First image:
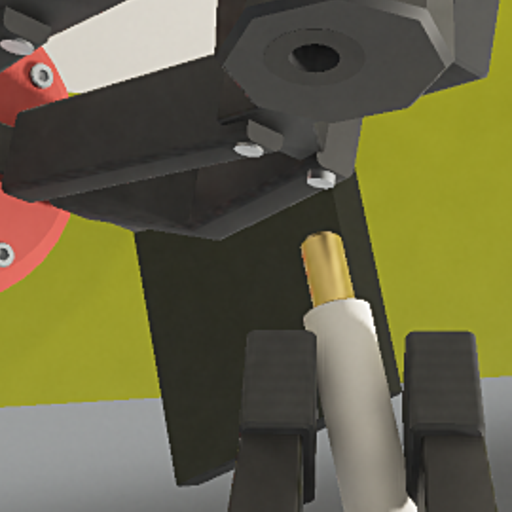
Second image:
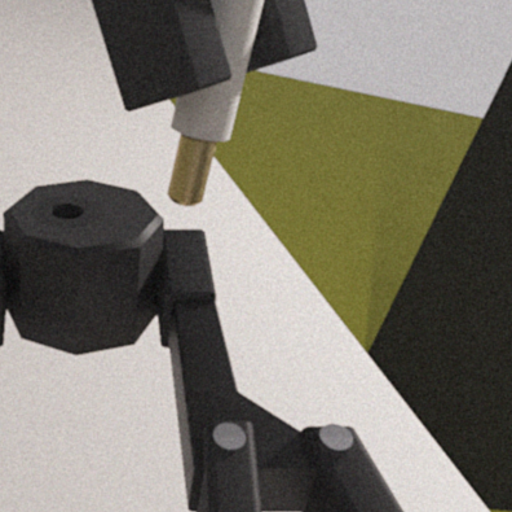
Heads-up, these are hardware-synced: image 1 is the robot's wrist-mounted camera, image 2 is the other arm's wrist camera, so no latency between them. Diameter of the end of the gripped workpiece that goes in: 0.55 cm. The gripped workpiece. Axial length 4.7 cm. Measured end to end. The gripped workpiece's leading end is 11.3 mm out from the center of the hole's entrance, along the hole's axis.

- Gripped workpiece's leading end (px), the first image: (319, 238)
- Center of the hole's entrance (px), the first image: (314, 58)
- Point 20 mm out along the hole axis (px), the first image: (312, 211)
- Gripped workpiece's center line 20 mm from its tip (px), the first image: (350, 377)
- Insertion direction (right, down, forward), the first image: [0.02, -0.94, 0.34]
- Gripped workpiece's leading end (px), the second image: (183, 202)
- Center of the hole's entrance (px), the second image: (67, 211)
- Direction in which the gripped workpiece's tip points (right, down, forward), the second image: [-0.16, 0.92, 0.36]
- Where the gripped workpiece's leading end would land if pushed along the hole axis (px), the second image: (178, 266)
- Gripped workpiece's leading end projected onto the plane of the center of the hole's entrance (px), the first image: (320, 163)
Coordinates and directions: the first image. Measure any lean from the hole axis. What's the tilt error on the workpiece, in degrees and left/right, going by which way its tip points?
12° left
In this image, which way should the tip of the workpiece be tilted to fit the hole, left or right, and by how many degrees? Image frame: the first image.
Right, 12 degrees
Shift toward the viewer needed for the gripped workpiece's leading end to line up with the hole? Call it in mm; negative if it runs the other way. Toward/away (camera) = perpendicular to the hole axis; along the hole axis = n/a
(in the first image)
+25.4
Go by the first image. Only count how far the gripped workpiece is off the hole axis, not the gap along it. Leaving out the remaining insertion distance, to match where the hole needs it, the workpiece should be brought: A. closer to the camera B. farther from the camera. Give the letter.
A
